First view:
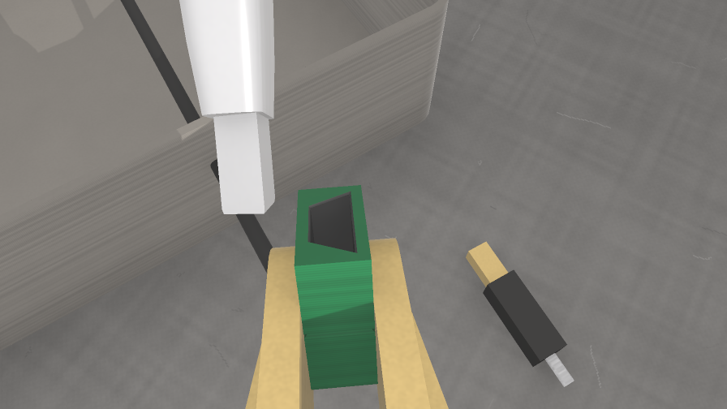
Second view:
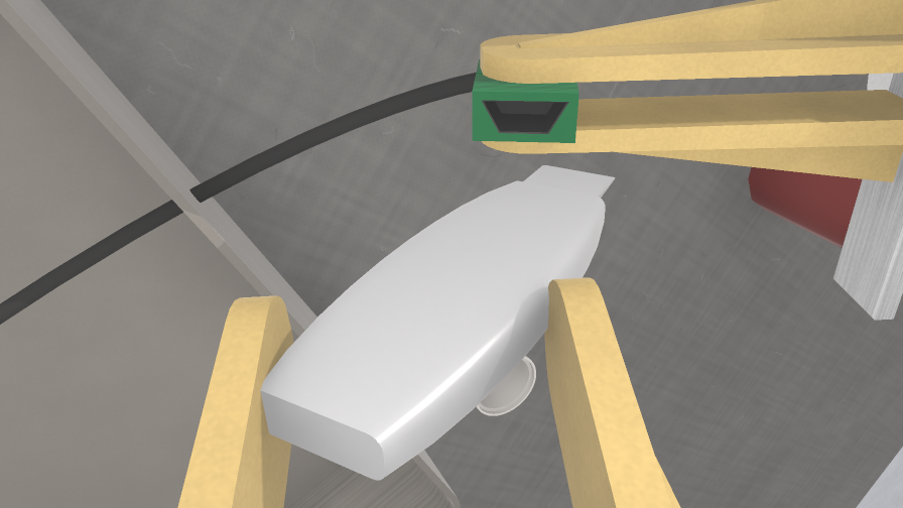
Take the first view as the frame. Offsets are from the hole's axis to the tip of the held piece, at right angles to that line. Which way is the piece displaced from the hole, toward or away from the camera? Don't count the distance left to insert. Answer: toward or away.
toward

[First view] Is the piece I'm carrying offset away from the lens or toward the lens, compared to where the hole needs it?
It's offset toward the lens.

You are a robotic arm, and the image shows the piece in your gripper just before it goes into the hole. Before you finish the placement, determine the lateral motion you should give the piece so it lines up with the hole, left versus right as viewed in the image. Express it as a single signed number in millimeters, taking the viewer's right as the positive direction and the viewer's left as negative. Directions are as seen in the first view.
+10.7 mm

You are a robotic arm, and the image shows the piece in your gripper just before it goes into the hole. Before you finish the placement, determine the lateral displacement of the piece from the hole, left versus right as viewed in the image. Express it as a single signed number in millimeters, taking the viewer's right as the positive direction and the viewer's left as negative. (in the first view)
-10.7 mm

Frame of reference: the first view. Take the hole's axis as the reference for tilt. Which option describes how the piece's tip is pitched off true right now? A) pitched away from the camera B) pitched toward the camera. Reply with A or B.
B

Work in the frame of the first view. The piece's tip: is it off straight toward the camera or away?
Toward, by 25°.
